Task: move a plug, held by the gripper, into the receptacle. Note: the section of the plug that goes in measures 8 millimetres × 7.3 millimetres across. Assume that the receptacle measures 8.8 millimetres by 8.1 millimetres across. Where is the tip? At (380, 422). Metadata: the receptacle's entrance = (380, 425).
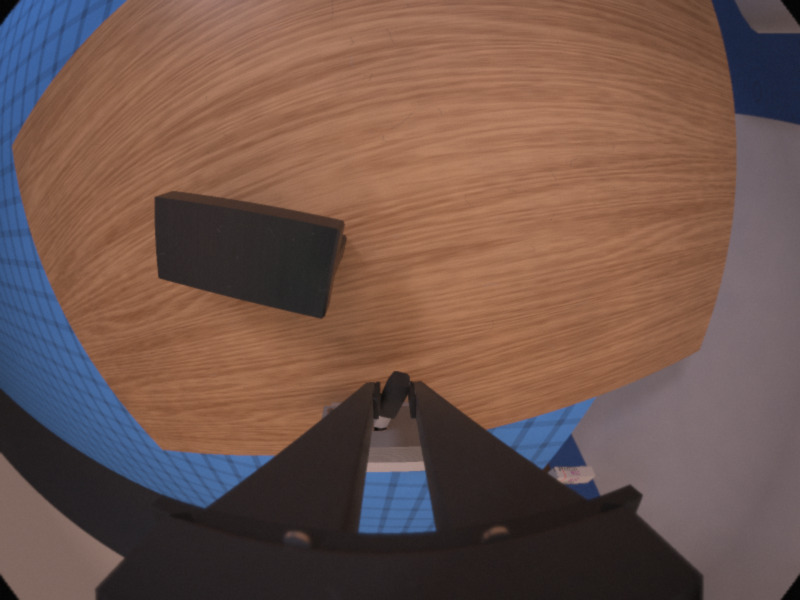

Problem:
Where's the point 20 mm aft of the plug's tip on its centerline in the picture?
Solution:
(390, 400)
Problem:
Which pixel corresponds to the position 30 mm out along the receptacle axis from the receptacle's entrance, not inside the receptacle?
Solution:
(377, 390)
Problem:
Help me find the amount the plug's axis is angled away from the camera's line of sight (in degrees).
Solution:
40
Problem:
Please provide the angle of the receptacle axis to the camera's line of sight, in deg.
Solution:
38
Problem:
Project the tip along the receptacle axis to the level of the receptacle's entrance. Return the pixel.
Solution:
(380, 430)
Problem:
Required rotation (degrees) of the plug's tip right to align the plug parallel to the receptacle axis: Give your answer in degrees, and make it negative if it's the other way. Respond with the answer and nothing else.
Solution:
19
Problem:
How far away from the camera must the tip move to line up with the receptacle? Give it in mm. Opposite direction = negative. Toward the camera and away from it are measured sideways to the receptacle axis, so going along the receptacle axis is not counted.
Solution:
3.8
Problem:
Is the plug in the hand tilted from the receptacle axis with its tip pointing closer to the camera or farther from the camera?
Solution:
Farther
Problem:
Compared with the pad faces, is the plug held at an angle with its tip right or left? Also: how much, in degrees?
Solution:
19 deg left
